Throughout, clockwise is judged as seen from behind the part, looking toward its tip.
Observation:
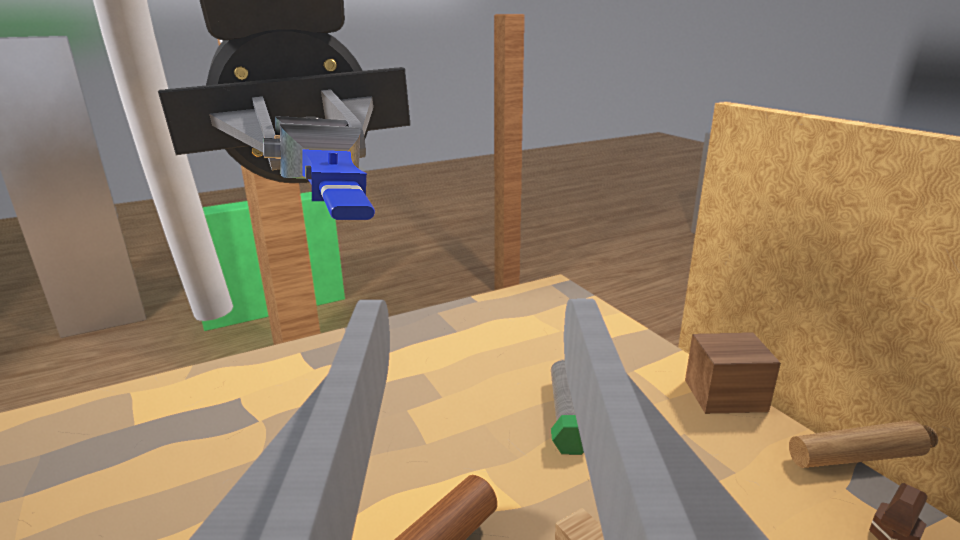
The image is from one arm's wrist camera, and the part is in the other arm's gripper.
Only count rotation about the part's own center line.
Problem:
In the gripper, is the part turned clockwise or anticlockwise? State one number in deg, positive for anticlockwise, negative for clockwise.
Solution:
10.0
